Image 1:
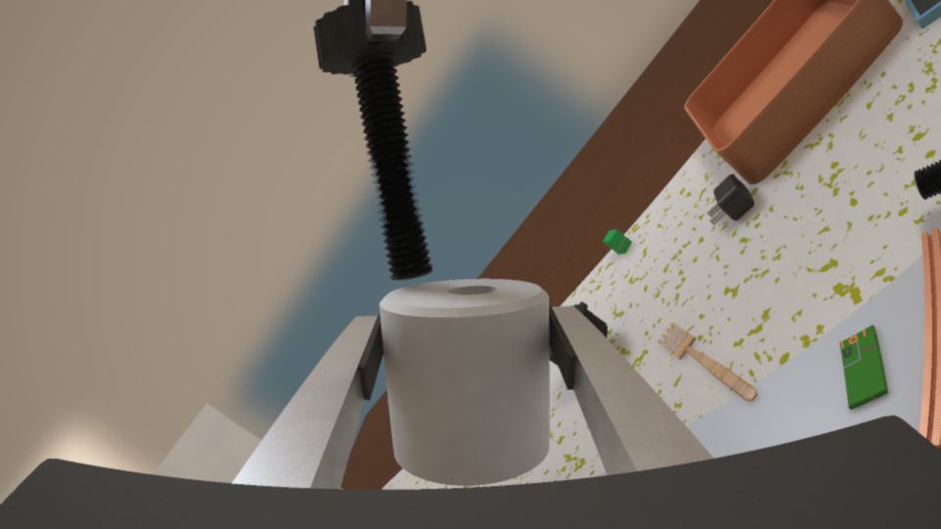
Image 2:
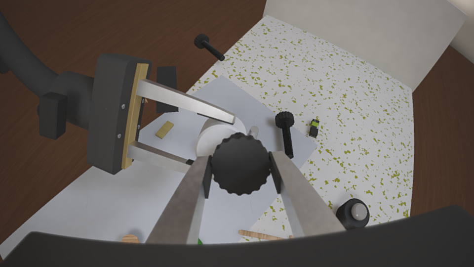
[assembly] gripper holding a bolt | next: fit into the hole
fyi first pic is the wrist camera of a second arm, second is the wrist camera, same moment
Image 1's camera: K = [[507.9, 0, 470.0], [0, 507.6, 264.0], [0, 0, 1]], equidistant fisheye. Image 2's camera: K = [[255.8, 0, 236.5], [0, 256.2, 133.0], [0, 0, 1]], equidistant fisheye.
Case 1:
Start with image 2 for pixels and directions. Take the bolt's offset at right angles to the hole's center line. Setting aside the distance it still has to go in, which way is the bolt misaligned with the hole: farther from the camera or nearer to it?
Nearer

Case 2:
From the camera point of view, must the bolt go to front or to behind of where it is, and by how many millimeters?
To behind, 17.7 mm

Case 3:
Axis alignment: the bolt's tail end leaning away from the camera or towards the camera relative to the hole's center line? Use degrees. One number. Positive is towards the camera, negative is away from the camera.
+8

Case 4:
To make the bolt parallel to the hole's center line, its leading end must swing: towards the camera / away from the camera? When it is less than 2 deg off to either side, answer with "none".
Towards

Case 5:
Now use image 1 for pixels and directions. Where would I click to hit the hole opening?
(472, 290)

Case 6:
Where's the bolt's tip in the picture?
(411, 275)

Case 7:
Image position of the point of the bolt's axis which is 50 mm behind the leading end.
(385, 135)

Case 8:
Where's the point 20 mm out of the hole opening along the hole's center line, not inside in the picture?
(469, 229)

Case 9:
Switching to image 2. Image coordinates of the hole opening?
(222, 154)

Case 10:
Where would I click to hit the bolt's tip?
(239, 139)

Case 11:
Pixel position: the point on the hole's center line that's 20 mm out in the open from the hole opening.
(221, 162)

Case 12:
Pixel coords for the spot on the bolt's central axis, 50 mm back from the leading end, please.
(239, 151)

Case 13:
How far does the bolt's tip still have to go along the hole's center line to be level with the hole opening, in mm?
4.3 mm

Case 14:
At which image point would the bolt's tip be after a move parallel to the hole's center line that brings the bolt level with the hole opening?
(239, 138)

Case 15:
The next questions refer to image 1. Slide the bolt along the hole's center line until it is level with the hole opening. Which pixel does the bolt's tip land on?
(412, 287)
